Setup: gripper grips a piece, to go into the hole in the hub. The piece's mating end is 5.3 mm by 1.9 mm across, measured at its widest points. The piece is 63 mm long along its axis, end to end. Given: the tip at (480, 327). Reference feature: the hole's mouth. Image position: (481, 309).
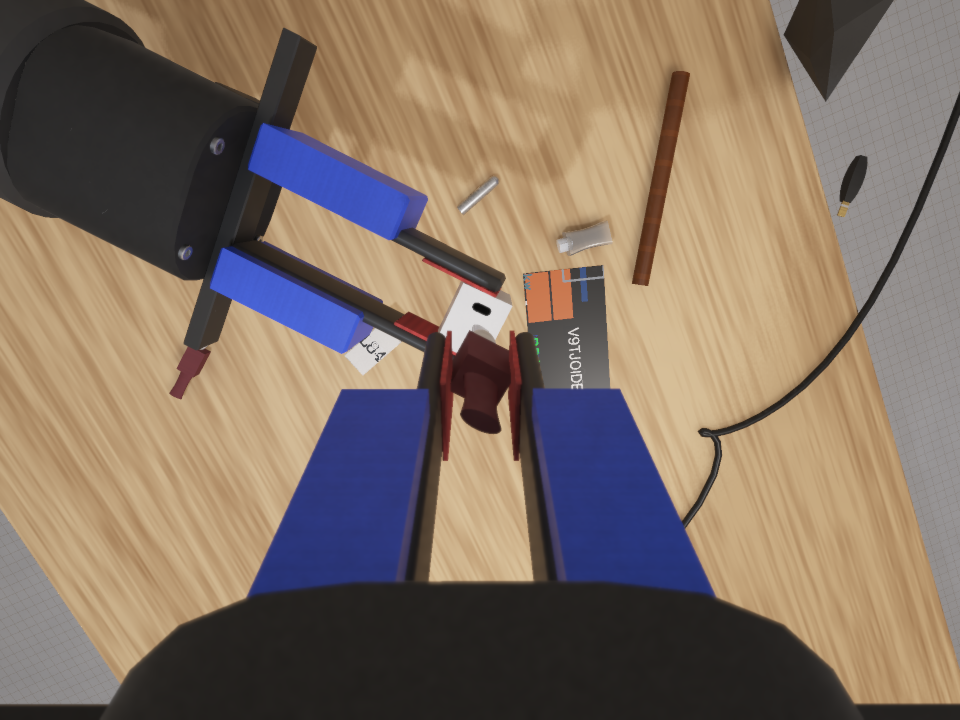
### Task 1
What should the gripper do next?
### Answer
Roll the piece 3° counterclockwise, as seen from its tail end. Shift the piece 1.2 mm up in the image. Then push it straight in.
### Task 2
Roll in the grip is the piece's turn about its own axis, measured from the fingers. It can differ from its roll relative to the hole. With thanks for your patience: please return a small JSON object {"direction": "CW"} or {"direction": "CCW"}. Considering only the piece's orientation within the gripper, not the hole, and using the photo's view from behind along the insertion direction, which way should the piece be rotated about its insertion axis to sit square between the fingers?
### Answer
{"direction": "CCW"}
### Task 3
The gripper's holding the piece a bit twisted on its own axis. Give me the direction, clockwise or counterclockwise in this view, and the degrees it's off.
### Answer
Clockwise, 28°
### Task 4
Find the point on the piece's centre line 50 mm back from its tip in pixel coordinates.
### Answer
(480, 393)
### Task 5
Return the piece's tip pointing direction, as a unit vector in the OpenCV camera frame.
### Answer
[0.00, -0.34, 0.94]
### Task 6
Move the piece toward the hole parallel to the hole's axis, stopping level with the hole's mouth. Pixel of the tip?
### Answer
(480, 312)
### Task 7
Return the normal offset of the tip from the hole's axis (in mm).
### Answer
1.2 mm
